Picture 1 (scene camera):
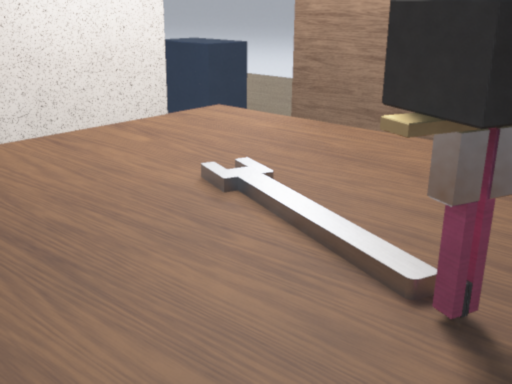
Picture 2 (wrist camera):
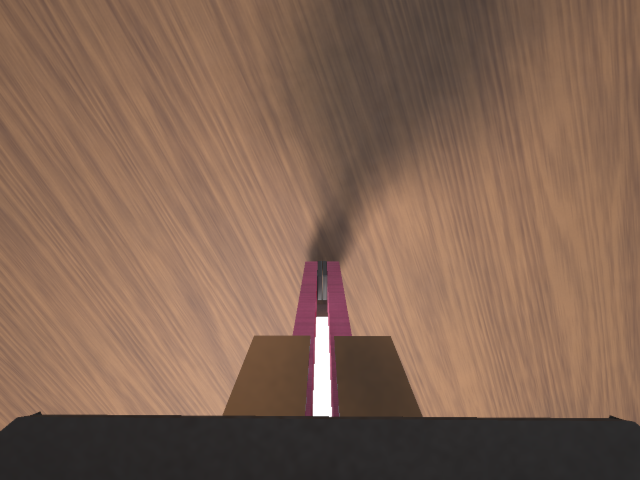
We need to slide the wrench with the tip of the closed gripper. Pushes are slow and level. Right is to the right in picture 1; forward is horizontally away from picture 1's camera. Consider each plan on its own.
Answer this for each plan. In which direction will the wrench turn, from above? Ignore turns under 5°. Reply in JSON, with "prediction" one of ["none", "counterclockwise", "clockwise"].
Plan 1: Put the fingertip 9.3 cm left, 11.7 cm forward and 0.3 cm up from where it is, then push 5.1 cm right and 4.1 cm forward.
{"prediction": "counterclockwise"}
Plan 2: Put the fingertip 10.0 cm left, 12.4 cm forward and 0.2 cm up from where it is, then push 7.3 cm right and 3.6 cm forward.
{"prediction": "counterclockwise"}
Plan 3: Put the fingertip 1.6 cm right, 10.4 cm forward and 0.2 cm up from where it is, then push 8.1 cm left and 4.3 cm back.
{"prediction": "clockwise"}
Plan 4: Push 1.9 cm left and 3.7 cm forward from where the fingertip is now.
{"prediction": "none"}
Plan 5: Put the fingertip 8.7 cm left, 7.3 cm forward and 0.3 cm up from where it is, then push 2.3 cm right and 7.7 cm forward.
{"prediction": "counterclockwise"}
